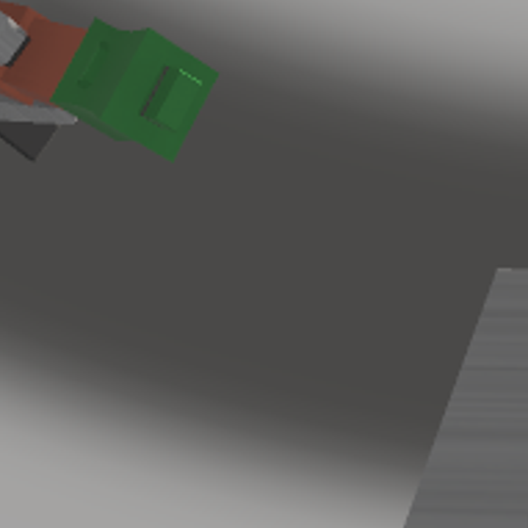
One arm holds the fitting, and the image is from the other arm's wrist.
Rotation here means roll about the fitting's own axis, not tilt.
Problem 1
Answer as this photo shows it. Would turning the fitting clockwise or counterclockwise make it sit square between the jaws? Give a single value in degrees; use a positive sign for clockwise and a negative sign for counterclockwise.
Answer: +8
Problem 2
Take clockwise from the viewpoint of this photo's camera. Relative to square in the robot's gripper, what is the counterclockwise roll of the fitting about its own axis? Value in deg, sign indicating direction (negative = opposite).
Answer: +8
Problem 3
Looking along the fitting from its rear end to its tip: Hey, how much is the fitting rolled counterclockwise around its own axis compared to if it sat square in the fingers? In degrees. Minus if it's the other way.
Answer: -8
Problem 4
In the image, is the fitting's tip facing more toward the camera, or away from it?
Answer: toward
